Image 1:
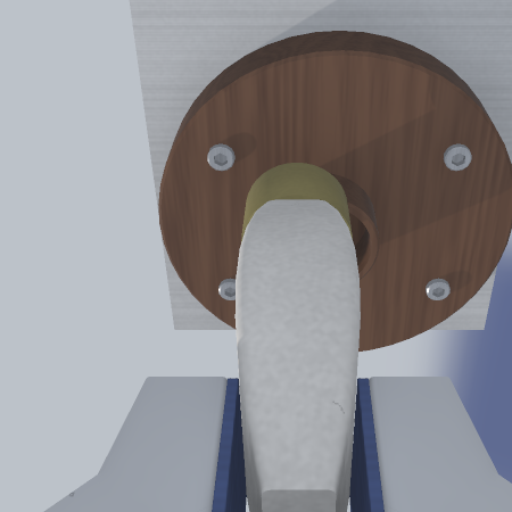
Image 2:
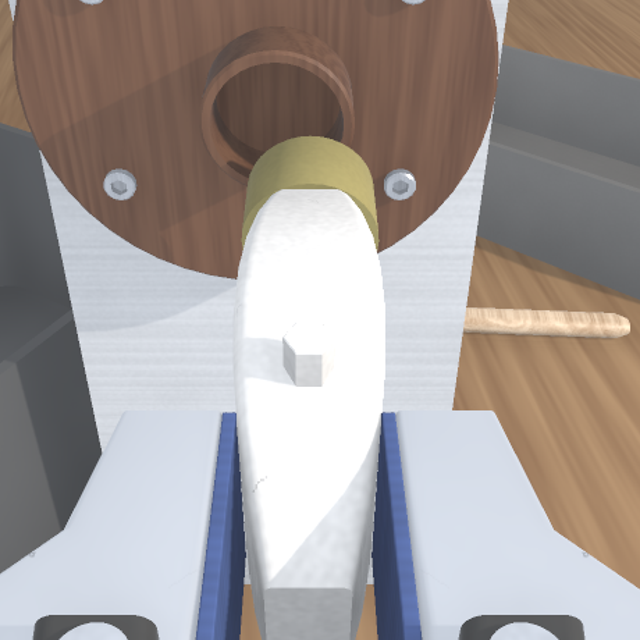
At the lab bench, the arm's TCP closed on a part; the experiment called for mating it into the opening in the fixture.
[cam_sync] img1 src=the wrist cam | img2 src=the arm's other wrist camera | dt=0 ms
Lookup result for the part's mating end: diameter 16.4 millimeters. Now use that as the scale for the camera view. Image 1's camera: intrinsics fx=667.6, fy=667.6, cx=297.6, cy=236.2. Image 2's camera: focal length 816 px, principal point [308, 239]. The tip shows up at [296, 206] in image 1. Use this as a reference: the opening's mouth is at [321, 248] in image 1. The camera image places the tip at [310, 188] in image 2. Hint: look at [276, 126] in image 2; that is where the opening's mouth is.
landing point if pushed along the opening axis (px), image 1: [296, 204]
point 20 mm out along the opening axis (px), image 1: [325, 327]
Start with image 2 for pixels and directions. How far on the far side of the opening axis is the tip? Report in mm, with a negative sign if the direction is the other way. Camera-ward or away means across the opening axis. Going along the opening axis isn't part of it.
8.5
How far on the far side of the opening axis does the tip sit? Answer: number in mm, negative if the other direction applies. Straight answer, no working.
8.5
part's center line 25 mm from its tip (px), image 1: [297, 299]
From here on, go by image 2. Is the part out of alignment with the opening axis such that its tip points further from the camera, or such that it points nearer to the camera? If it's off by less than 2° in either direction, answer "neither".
nearer
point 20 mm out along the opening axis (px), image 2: [270, 210]
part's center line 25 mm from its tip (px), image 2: [309, 317]
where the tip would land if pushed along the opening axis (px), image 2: [310, 186]
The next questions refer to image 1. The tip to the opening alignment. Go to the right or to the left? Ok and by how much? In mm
right, 4.0 mm
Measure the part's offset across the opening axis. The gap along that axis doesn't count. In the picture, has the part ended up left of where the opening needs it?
Yes
